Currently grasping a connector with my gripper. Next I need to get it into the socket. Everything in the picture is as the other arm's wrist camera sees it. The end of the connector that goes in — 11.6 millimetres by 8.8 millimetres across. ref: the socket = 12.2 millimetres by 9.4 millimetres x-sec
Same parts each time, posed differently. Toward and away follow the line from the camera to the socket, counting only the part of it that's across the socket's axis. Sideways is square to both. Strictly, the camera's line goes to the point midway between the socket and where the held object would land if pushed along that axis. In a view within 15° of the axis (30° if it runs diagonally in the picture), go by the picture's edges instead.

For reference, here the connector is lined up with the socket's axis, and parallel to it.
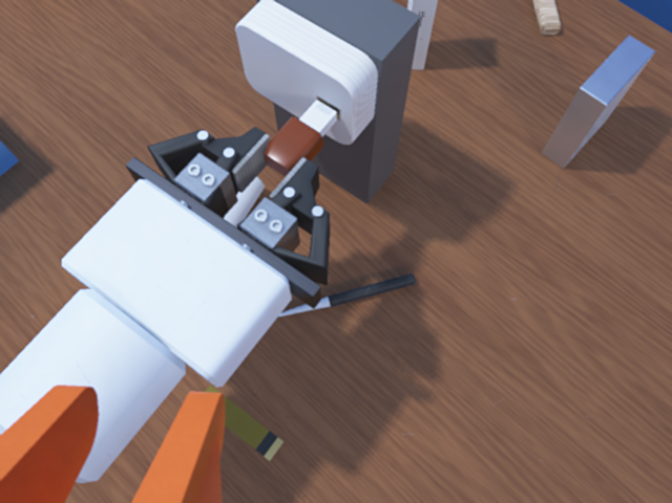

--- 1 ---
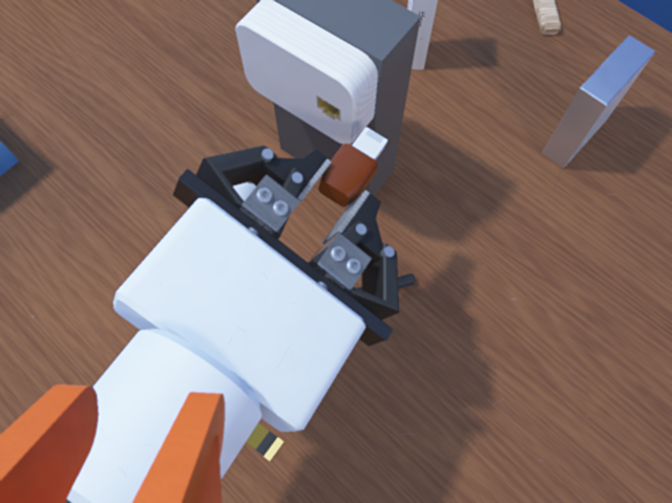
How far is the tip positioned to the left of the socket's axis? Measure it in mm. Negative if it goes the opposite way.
-25.1

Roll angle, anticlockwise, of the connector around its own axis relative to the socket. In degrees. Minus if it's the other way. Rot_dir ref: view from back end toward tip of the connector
-7.7
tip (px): (375, 137)
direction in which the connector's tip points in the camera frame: [0.50, -0.73, 0.46]

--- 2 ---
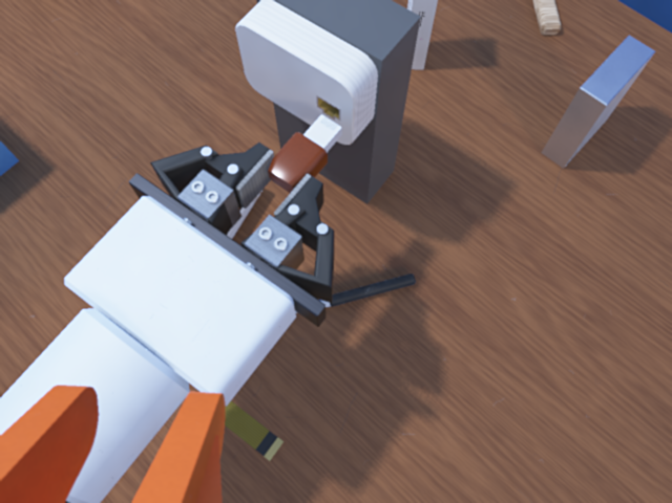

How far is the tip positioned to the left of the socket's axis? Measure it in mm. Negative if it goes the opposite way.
-6.2

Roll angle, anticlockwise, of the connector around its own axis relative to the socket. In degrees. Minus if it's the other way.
0.0
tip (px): (331, 124)
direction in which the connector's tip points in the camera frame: [0.60, -0.75, 0.29]

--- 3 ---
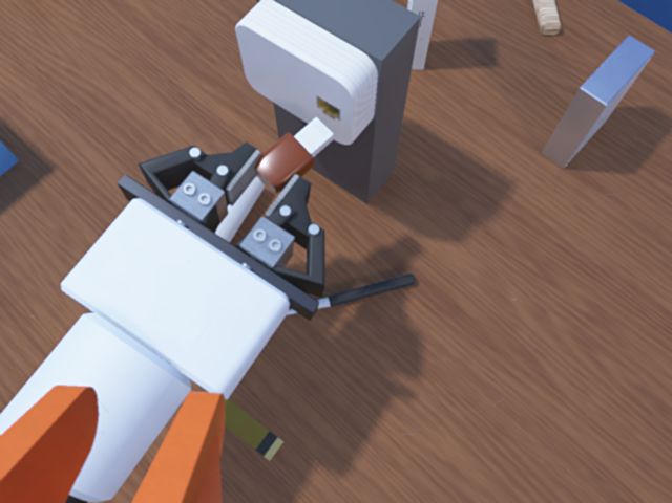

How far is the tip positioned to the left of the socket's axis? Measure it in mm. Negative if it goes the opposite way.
-5.0

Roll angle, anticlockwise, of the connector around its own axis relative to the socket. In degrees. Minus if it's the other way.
-7.0
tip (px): (325, 128)
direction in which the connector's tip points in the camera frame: [0.73, -0.67, 0.15]

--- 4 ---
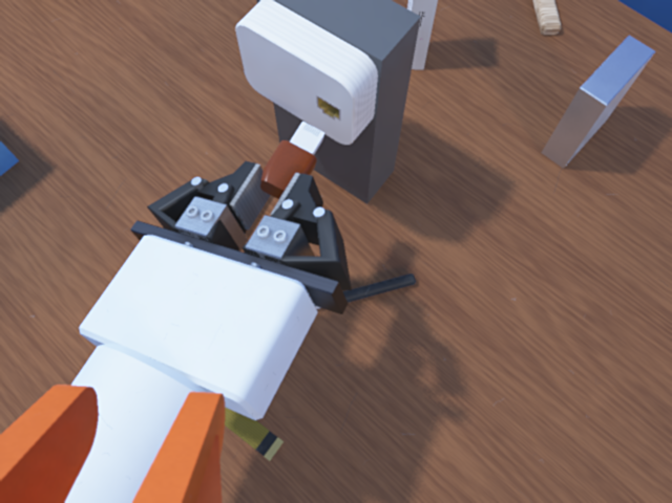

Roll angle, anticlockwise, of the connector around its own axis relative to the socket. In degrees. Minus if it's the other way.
-9.2
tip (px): (312, 130)
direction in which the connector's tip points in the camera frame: [0.43, -0.80, 0.42]
